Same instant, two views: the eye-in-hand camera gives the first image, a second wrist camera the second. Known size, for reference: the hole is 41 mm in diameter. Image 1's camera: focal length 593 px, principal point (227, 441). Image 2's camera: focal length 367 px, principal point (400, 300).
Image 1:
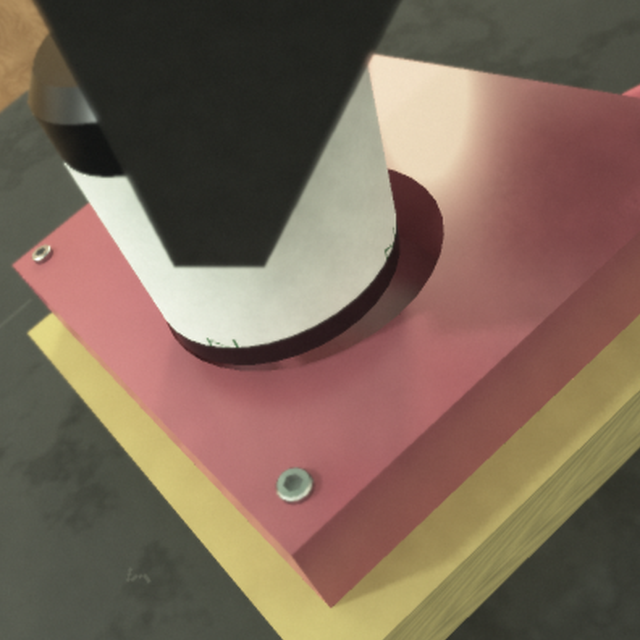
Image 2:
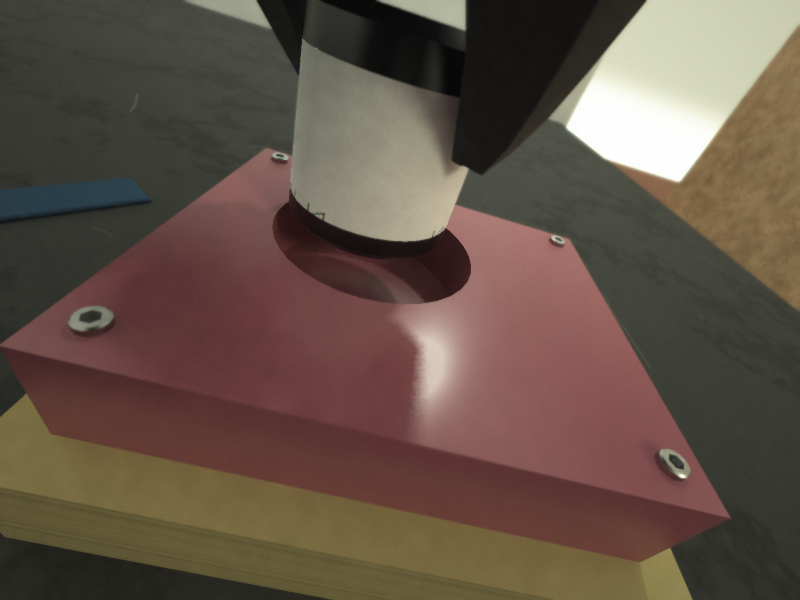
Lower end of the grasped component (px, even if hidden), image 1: (281, 281)
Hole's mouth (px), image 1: (292, 258)
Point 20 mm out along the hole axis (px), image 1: (244, 128)
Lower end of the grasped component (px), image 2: (366, 220)
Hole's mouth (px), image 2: (377, 237)
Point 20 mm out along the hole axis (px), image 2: (403, 139)
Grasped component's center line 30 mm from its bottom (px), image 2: (404, 59)
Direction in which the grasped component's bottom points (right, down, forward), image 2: [-0.26, 0.75, 0.61]
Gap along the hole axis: 0.8 mm
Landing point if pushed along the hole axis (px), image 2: (366, 224)
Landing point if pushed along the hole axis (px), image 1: (283, 286)

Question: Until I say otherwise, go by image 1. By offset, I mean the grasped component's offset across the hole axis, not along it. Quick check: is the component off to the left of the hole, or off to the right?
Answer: It's off to the left.

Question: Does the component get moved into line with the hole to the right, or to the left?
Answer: right

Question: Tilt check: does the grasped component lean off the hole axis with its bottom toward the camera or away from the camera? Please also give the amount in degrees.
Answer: 0°

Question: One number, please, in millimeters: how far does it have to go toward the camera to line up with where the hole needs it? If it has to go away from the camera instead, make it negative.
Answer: -4.8 mm

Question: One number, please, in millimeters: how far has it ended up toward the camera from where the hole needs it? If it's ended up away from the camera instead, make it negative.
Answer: +4.8 mm
